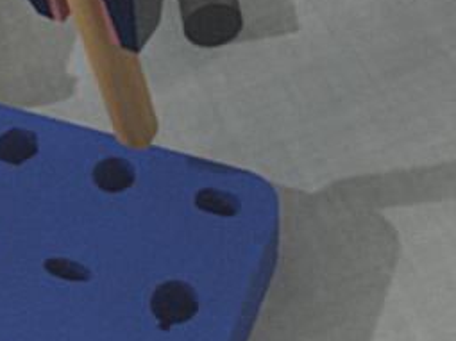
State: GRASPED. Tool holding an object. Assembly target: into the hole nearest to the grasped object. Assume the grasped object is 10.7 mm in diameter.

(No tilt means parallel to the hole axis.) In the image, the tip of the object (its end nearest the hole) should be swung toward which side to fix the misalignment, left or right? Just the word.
left
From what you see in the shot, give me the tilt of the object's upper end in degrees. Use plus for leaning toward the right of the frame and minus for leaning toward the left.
-5°
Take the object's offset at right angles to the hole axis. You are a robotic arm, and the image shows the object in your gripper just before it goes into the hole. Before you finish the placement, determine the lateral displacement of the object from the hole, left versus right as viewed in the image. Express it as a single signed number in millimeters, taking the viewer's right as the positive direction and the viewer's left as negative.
+8.1 mm
